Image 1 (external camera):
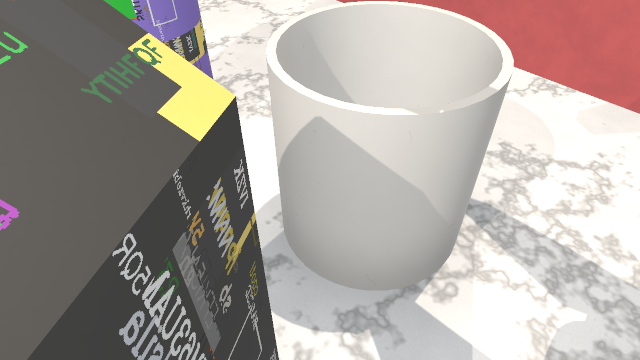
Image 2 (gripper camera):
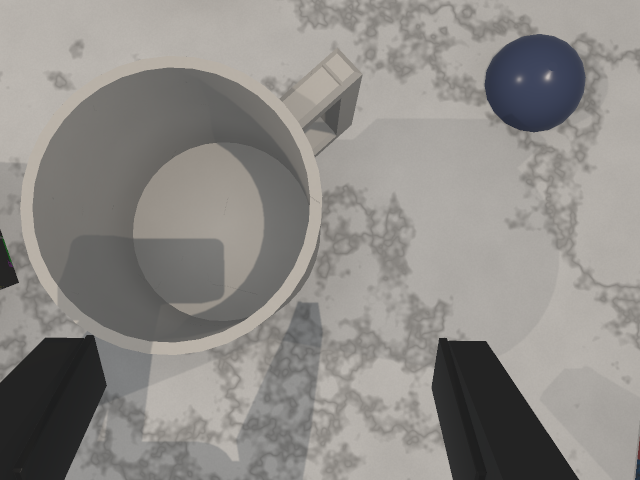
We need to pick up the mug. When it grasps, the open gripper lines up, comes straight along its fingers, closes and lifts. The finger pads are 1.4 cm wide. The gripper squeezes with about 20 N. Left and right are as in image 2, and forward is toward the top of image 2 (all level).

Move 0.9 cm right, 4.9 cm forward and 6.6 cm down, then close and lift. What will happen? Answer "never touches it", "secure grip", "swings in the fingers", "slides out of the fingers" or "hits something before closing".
secure grip
